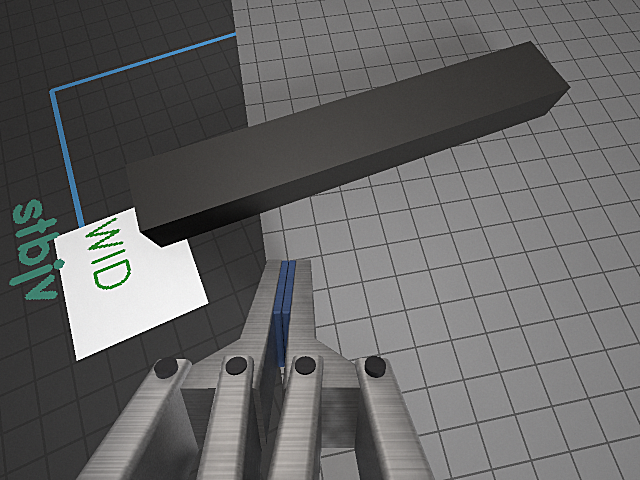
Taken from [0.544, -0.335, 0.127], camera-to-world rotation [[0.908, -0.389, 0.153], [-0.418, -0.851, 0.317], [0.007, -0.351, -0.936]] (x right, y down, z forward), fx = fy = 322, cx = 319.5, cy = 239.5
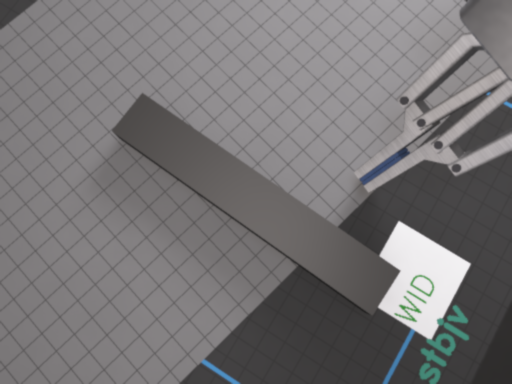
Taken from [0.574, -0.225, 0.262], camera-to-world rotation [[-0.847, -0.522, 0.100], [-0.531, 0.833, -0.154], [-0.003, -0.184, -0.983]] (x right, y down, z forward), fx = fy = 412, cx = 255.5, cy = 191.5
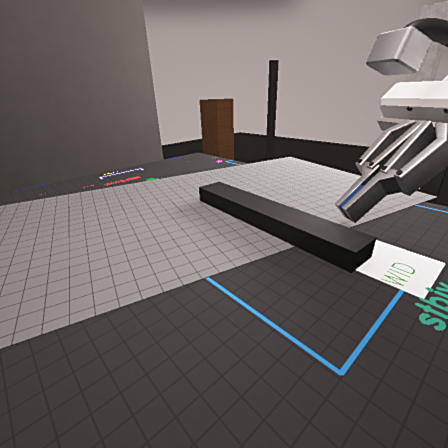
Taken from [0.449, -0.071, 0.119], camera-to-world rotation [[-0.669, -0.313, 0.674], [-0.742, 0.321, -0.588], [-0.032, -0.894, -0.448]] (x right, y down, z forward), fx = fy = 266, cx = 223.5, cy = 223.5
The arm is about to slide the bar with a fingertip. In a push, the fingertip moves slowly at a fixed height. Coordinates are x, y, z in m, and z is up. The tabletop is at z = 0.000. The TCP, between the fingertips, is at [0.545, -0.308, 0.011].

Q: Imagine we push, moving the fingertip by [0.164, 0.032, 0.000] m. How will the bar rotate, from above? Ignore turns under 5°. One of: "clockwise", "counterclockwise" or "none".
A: none

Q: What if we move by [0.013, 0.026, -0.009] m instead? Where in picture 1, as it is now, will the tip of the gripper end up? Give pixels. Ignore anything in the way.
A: [296, 222]
